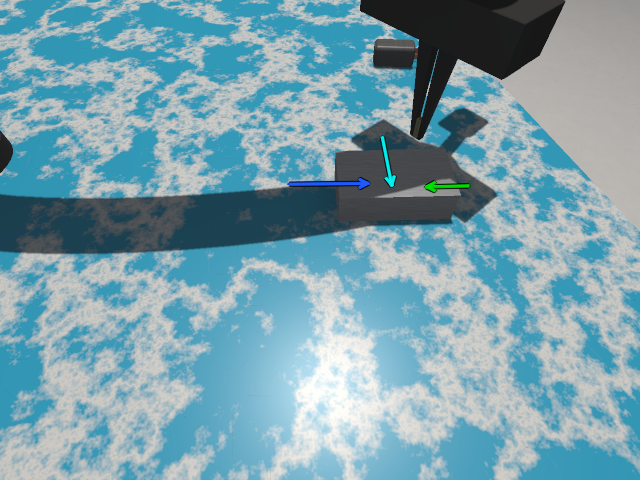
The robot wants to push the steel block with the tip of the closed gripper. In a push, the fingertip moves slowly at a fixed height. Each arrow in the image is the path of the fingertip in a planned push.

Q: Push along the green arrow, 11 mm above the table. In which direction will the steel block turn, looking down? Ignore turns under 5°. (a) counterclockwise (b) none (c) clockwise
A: b
